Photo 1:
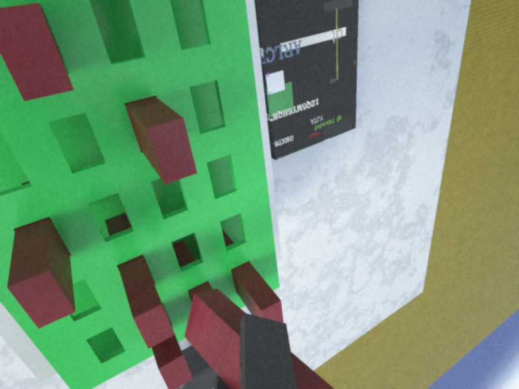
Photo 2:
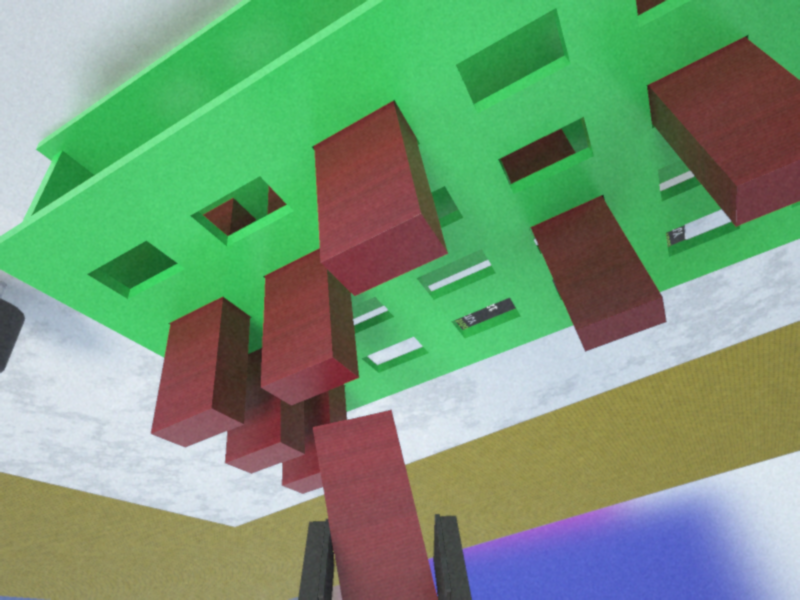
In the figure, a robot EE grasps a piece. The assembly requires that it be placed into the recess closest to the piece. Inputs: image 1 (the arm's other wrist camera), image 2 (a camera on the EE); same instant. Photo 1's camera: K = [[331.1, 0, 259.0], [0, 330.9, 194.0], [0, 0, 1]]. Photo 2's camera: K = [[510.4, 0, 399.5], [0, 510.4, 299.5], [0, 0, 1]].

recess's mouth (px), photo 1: (188, 252)
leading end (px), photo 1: (200, 311)
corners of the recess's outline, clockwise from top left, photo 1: (171, 242), (194, 232), (203, 262), (181, 272)
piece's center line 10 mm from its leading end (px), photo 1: (217, 328)
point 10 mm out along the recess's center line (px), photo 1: (195, 265)
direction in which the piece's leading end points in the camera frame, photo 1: [-0.68, -0.32, 0.66]
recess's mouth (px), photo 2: (356, 319)
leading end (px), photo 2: (353, 424)
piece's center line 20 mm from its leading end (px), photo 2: (372, 519)
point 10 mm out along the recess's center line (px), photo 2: (359, 350)
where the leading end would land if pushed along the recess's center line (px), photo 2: (342, 307)
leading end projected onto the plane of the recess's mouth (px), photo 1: (173, 259)
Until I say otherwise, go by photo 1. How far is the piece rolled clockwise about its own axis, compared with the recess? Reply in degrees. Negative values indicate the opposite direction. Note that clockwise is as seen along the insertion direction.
29
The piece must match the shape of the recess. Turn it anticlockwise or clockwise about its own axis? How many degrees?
anticlockwise, 29 deg
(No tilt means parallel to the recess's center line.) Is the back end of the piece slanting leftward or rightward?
It slants rightward.
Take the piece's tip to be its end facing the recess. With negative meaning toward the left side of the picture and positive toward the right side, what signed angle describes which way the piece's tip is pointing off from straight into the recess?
-13°
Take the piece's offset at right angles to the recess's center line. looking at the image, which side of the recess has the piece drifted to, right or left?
left
